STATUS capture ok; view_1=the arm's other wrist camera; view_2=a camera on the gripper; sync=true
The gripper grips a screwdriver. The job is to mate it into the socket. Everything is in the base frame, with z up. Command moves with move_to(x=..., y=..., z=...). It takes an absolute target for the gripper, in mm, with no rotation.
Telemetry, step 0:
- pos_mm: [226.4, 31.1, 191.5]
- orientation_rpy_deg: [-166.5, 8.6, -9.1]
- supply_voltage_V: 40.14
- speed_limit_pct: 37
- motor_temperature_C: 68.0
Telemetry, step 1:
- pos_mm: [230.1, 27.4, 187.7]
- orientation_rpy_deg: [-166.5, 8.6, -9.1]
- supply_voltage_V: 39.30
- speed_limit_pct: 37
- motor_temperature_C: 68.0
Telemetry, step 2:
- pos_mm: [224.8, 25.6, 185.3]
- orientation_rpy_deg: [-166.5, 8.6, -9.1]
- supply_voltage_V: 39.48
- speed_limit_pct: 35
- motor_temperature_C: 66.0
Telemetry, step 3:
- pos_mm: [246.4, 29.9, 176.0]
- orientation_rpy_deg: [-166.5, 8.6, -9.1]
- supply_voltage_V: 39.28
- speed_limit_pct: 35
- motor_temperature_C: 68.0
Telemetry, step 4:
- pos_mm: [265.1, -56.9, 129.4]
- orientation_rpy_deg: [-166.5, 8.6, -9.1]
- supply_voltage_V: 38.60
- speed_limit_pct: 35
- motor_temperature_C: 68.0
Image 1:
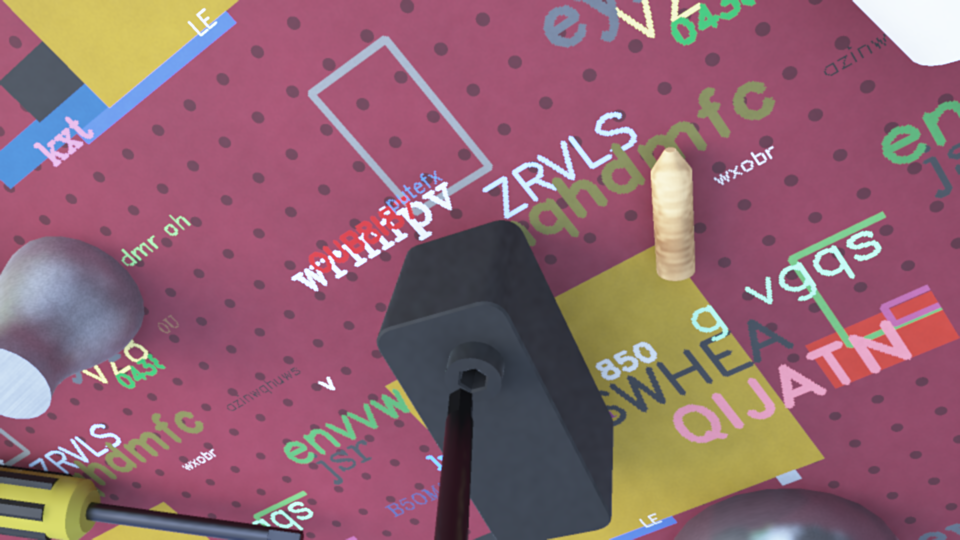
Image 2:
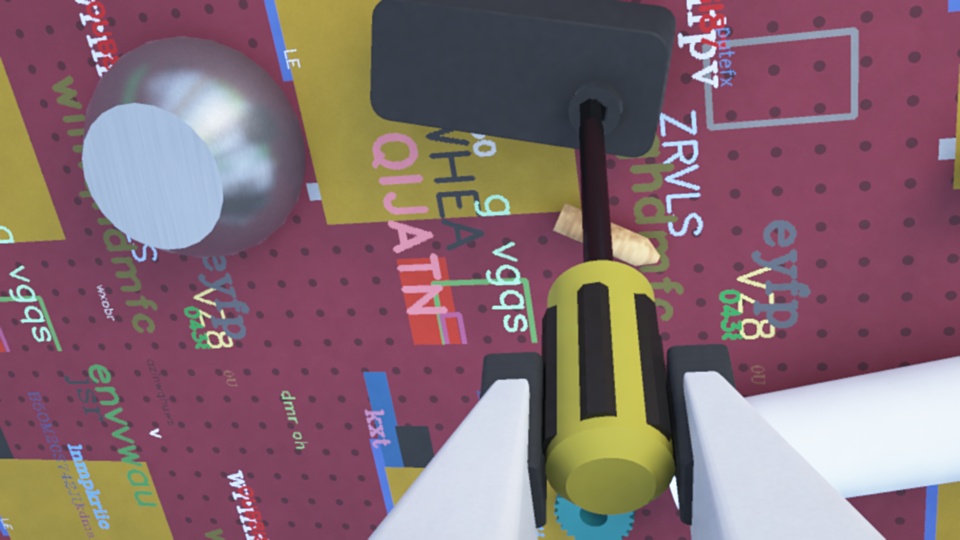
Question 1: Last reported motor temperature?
68.0 C
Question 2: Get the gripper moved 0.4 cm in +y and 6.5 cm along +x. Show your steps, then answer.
Now at [265.1, -56.9, 129.4]
Move by [65.0, 4.0, 0.0]
x: 265.1 + 65.0 = 330.1
y: -56.9 + 4.0 = -52.9
z: 129.4 + 0.0 = 129.4
Final answer: move_to(x=330.1, y=-52.9, z=129.4)
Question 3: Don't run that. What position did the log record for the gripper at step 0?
[226.4, 31.1, 191.5]
